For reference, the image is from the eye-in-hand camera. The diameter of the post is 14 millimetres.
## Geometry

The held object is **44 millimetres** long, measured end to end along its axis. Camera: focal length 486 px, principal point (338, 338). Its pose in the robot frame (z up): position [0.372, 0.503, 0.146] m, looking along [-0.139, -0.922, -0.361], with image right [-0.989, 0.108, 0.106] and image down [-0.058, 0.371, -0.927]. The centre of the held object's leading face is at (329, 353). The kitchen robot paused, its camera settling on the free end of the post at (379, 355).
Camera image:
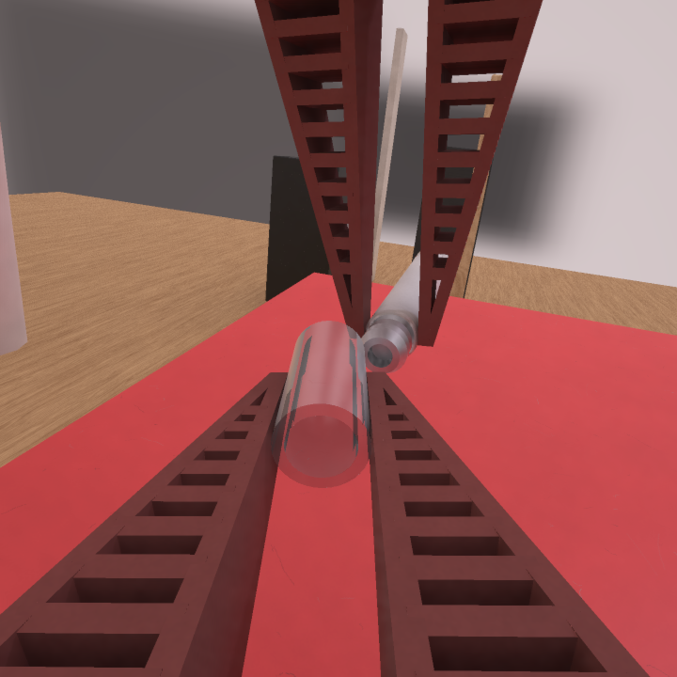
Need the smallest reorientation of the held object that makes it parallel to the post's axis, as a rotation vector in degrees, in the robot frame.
[-1, 0, -16]
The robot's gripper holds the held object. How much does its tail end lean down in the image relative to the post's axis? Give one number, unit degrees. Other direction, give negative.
0
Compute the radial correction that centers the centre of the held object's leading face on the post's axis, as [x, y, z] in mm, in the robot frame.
[-12.5, 5.5, 1.1]
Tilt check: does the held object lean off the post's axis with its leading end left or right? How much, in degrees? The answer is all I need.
Left, 16°
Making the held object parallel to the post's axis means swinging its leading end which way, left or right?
Right
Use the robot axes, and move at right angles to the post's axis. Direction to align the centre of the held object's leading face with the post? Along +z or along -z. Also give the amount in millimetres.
+z, 1 mm
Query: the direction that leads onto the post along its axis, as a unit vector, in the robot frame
[-0.40, -0.92, 0.05]
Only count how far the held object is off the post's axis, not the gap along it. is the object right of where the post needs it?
no
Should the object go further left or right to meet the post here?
right
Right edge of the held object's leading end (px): (364, 353)
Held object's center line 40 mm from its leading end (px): (322, 435)
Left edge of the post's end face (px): (360, 353)
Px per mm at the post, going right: 3.6
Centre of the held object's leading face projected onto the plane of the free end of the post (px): (332, 349)
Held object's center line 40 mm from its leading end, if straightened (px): (268, 428)
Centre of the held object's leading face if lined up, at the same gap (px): (377, 360)
